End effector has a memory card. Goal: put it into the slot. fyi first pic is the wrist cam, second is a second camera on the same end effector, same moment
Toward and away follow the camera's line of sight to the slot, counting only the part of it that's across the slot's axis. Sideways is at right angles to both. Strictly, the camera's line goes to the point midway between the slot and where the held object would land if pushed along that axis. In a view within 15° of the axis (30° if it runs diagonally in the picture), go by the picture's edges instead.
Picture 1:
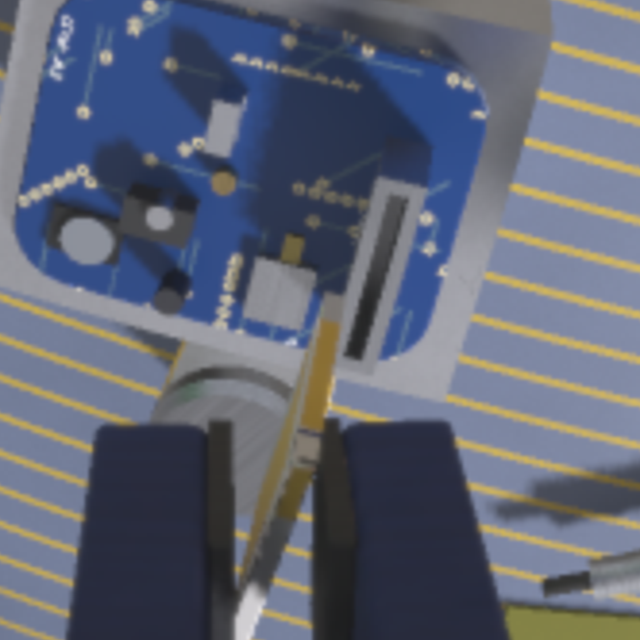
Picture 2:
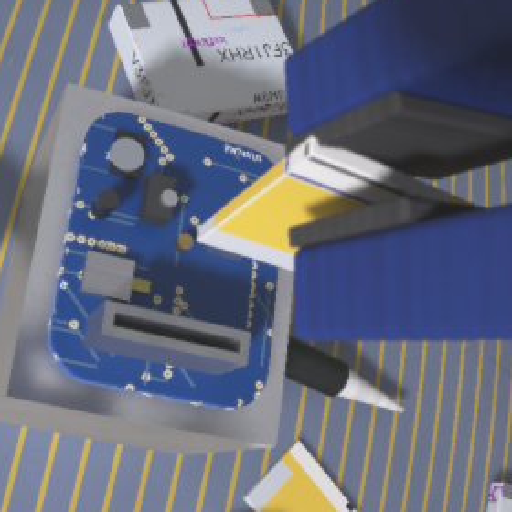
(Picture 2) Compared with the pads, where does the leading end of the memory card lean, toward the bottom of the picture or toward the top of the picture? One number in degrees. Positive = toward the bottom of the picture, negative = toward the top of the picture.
9
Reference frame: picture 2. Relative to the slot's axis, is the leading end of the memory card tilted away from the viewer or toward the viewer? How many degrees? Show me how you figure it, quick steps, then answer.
If it were straight, the memory card would be seen about 33° from end-on
It's seen about 31° from end-on
Its rear end leans 33 - 31 = 2° toward the viewer, so its leading end points away from the viewer
So: away, 2°
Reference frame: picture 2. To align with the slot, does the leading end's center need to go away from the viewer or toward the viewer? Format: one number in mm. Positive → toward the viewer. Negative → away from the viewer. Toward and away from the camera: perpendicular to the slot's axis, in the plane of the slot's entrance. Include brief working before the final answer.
Picture 2: leading end at (274, 258), slot at (178, 333)
Picture 1: leading end at (304, 385), slot at (375, 280)
Let g be the gap along the axis, d the offset away from picture 2's camera, and s the offset downward in picture 2
s ≈ -2.8 mm
In picture 2 it looks 17.1 mm out along the axis: 0.4 g + 0.92 d + 0.02 s = 17.1
In picture 1 it looks 12.6 mm out along the axis: 0.46 g - 0.73 d - 0.51 s = 12.6
Solving: g = 31.9 mm, d = 4.8 mm
So: 4.8
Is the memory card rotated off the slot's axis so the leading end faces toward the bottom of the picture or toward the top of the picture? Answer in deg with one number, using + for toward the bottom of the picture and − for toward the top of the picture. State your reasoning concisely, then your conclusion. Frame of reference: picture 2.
Leading end at (274, 258)
30 mm back along its center line: (396, 188)
If it were straight, that would be at (398, 182)
The difference has a component of 4.4 px toward the bottom of the picture
At about 9.25 px/mm, that's 4.4 / 9.25 = 0.5 mm
Its rear end leans asin(0.5 / 30) = 1° that way, so its leading end points toward the top of the picture
So: -1
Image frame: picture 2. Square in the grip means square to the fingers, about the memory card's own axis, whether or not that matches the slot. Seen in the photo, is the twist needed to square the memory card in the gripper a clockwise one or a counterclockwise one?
It's a counterclockwise twist.
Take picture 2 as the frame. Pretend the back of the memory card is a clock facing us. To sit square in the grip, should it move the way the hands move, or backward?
It should move backward, 14°.
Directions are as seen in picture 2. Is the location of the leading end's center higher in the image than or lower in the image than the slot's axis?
higher
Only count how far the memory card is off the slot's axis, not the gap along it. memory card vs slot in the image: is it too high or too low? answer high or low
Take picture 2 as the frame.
high
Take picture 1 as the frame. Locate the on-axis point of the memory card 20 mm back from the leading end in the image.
(282, 491)
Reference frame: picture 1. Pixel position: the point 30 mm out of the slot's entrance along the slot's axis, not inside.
(351, 403)
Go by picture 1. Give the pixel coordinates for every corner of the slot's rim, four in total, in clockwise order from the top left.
(389, 193), (409, 198), (362, 361), (343, 357)
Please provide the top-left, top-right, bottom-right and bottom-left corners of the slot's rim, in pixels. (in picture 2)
(115, 312), (240, 340), (239, 353), (112, 325)
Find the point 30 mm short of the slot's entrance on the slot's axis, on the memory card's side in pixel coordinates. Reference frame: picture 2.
(252, 293)
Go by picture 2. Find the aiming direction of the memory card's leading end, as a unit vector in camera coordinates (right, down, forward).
[-0.21, 0.19, 0.96]
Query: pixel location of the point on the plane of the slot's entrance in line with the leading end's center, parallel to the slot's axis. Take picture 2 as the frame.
(192, 307)
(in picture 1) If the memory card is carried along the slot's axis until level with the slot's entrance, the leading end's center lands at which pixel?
(337, 256)
